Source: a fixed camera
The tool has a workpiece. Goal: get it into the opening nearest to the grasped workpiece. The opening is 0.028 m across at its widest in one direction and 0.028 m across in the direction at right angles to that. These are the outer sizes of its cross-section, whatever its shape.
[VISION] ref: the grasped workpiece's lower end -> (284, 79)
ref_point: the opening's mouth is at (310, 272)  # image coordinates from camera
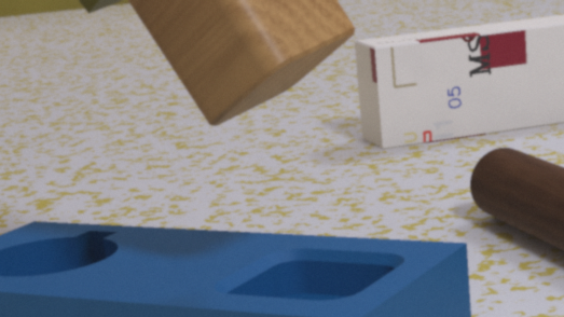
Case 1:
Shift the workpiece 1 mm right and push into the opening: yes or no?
No. Swing the workpiece's top 28° right and 17° towards the camera, pivoting on its bottom. Twist it 13° counterclockwise, as seen from its top. Then make that move, and slide it straight in.
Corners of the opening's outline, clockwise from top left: (214, 289), (284, 250), (403, 256), (340, 298)
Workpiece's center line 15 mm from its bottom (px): (241, 13)
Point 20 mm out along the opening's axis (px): (301, 175)
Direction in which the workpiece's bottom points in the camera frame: [0.55, 0.84, 0.03]
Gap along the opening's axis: 39 mm
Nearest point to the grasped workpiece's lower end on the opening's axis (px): (291, 79)
